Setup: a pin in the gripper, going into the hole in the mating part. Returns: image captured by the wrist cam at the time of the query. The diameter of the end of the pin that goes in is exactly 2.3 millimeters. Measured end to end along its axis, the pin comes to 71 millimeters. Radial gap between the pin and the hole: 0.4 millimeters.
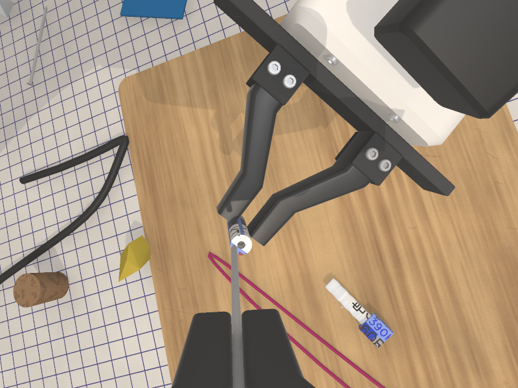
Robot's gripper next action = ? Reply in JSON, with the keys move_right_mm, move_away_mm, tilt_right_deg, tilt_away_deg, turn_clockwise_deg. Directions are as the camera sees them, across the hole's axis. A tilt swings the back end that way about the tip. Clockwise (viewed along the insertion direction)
{"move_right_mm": 2.7, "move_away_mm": 4.2, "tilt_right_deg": 4, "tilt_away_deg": -3, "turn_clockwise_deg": 0}
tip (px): (233, 244)
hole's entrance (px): (241, 245)
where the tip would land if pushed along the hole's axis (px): (232, 236)
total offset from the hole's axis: 5.0 mm
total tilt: 5 degrees
